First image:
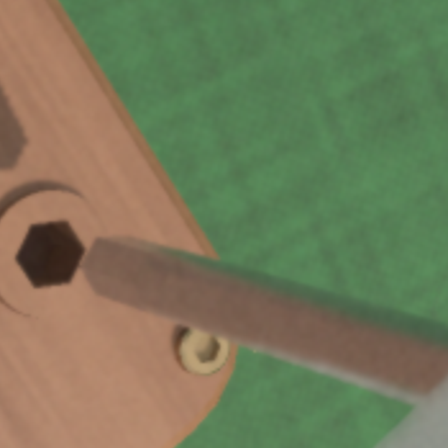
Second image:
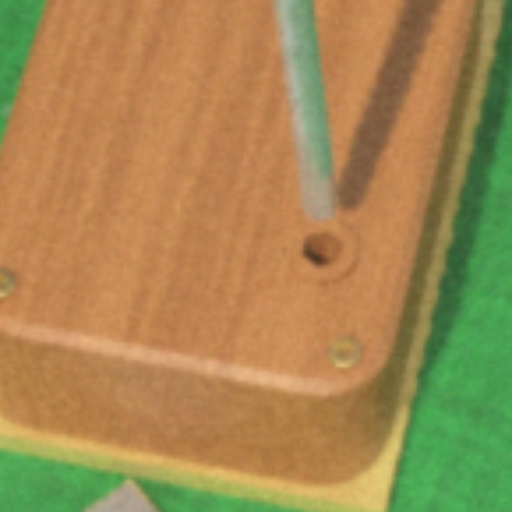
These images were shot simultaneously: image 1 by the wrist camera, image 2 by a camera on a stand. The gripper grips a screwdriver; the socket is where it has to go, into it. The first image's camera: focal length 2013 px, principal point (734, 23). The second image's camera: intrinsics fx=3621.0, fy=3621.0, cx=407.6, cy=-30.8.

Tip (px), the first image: (110, 264)
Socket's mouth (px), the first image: (50, 254)
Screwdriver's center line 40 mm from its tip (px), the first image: (399, 354)
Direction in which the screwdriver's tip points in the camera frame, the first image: [-0.62, -0.02, 0.78]
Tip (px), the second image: (321, 207)
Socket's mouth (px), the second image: (321, 248)
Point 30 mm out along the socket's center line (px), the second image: (322, 123)
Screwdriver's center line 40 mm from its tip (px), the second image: (296, 25)
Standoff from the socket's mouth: 10 mm
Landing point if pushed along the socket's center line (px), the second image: (321, 247)
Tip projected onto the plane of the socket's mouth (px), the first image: (48, 253)

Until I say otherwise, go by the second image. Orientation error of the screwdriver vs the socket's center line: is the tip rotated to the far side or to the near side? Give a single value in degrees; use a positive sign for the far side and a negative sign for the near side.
-1

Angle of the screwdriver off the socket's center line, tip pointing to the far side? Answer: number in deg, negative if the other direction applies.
-1

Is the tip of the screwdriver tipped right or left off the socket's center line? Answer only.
Right

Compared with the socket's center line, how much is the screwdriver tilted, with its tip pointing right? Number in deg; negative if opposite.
4
